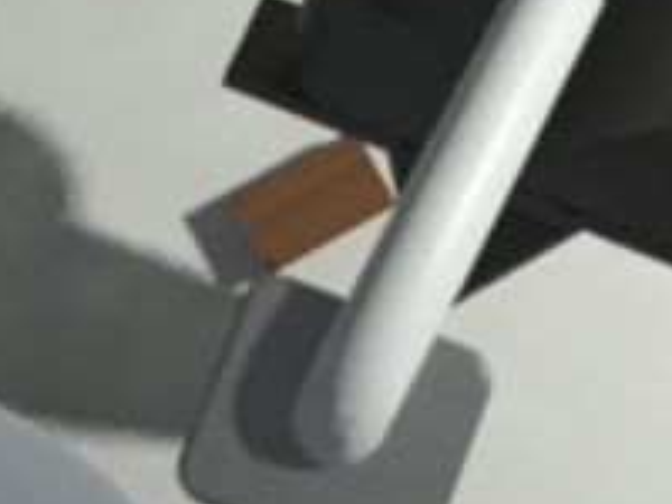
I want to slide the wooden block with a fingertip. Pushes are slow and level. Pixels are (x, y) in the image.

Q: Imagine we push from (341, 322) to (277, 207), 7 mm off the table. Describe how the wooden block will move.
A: It slides, and turns clockwise by about 50° (seen from above).
